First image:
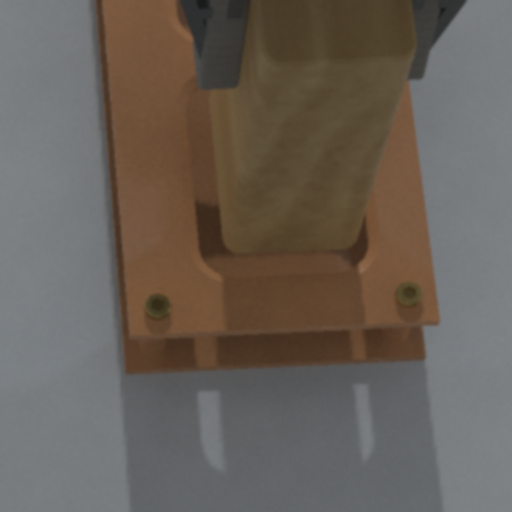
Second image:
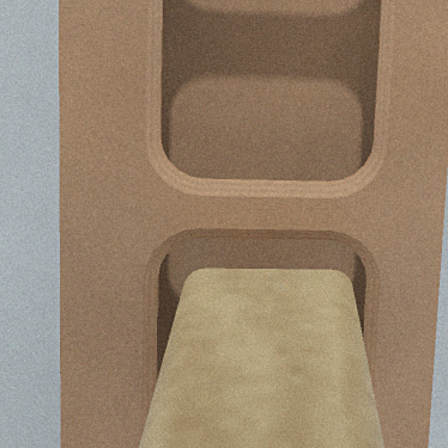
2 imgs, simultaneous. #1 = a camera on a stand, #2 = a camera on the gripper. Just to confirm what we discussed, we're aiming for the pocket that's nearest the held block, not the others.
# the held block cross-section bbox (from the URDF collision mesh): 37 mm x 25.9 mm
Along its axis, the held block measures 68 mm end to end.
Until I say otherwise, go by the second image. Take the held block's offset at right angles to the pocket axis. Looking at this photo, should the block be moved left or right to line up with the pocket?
It should be moved left.
